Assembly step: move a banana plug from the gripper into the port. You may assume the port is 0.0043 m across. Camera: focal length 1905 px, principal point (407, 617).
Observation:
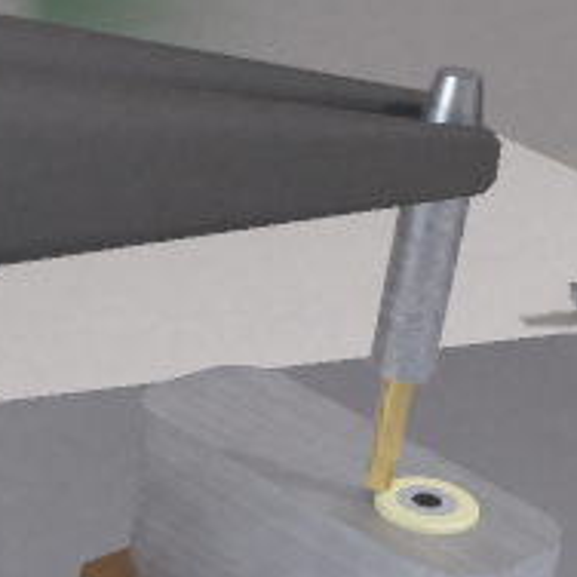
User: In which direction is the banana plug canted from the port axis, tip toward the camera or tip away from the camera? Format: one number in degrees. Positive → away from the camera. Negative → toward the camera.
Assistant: -1
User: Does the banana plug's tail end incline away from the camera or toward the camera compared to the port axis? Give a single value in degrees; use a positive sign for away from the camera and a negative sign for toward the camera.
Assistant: 1
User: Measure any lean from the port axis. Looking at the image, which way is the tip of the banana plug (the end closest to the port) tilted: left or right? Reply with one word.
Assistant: left
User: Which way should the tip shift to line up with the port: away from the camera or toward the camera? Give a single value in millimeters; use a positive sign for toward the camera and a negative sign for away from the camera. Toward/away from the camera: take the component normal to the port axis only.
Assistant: 0.8
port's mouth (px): (427, 500)
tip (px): (376, 488)
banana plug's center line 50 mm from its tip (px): (448, 134)
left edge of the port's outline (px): (411, 498)
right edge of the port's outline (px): (442, 502)
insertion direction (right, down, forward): [-0.14, 0.85, 0.51]
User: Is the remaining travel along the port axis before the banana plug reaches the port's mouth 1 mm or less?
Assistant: yes
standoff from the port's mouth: 0.2 mm
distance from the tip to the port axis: 7.1 mm
